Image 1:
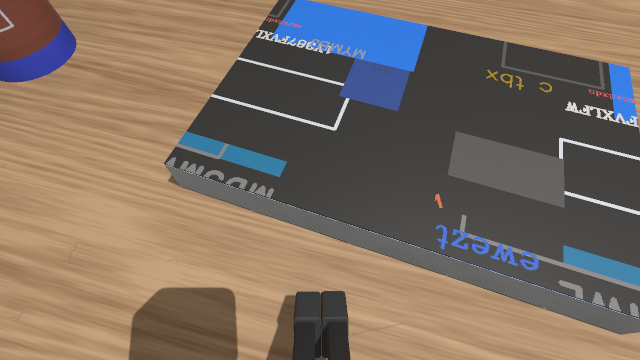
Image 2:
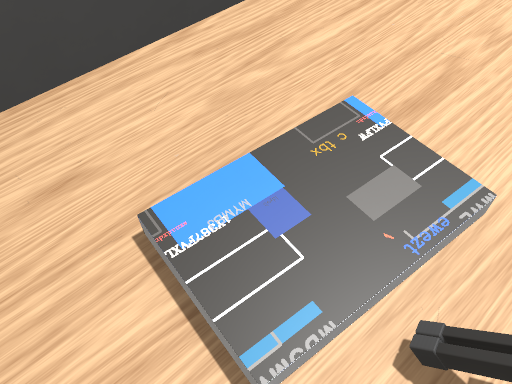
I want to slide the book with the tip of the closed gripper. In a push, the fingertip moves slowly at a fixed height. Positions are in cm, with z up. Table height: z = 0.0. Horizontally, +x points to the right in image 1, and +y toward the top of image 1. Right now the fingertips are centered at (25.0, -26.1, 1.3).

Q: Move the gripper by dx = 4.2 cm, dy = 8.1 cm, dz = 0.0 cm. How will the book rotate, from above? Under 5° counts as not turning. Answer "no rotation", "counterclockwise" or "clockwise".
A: no rotation
